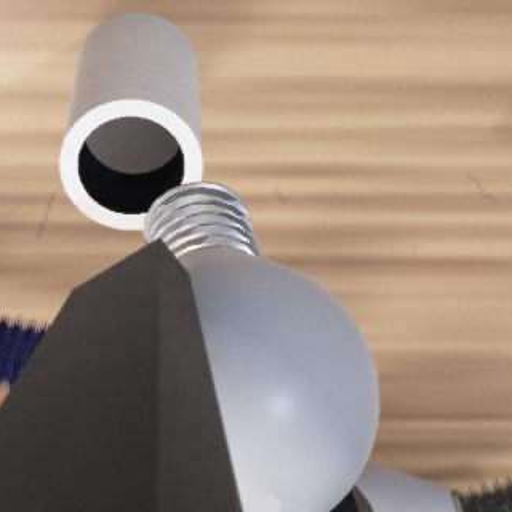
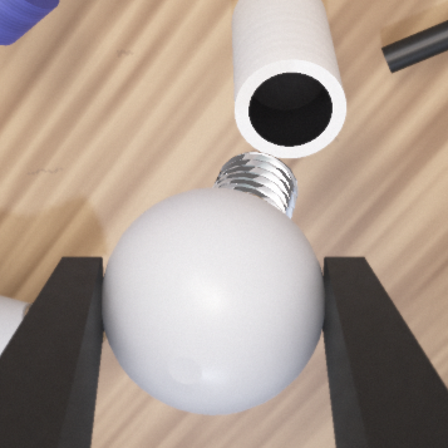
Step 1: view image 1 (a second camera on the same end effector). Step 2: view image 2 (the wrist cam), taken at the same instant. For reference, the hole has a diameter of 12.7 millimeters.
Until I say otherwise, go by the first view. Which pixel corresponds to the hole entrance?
[131, 166]
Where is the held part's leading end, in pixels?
[196, 222]
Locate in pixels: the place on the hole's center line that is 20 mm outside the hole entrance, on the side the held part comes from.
[126, 243]
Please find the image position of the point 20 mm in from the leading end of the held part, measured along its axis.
[223, 345]
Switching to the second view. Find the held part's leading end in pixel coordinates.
[258, 186]
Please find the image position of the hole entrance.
[290, 110]
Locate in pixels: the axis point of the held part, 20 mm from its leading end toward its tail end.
[227, 264]
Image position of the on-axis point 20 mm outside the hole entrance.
[299, 179]
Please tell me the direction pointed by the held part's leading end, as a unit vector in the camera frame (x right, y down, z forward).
[0.23, -0.46, 0.86]
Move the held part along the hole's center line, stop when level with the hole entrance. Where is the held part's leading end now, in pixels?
[255, 141]
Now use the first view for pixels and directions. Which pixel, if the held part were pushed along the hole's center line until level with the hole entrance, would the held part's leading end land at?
[194, 174]
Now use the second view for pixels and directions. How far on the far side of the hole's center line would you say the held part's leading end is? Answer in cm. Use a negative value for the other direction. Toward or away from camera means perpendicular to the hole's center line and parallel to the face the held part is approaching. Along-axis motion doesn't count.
0.5
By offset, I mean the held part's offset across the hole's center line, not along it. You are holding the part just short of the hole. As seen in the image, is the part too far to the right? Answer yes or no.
No
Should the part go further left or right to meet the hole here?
right
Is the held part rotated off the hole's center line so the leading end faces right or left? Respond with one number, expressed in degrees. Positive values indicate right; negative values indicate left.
13.2
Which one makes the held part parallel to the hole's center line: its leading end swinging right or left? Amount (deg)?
left, 13.2°
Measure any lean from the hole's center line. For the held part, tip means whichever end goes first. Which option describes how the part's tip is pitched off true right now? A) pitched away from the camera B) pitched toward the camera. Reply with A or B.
A
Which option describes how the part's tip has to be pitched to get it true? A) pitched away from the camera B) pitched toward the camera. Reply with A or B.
B
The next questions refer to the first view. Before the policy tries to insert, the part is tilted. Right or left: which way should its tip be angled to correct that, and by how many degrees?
Right, 7.0 degrees
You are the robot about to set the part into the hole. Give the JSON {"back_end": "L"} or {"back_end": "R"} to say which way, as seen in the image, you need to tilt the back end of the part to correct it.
{"back_end": "L"}
